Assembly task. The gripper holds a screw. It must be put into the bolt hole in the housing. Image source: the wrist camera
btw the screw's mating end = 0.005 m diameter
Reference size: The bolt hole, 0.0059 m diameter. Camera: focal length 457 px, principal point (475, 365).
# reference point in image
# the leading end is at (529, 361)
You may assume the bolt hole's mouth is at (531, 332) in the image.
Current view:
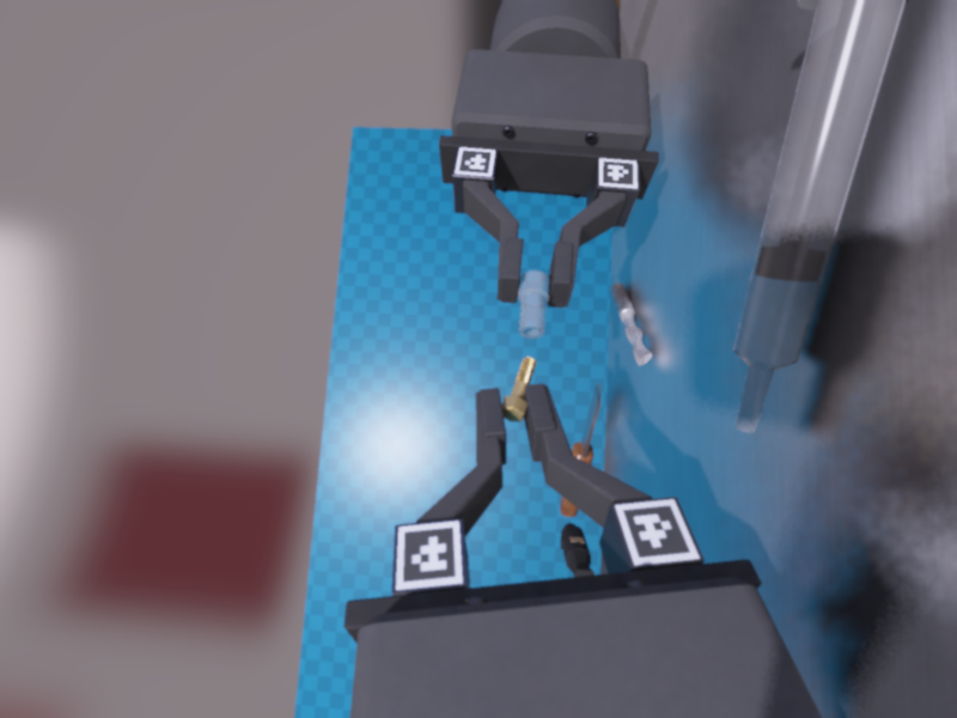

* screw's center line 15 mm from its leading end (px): (518, 394)
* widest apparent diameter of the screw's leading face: 14 px
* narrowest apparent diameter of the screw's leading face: 8 px
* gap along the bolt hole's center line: 11.6 mm
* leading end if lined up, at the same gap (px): (529, 361)
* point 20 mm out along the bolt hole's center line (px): (528, 383)
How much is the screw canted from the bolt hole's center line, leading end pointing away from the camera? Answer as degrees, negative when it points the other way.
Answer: 14.1
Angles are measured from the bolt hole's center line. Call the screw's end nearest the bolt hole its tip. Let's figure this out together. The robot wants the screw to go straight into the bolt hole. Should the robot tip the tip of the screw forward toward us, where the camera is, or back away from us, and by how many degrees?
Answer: Forward toward us, 14.1 degrees.
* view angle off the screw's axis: 51.2°
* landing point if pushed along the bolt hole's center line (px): (531, 332)
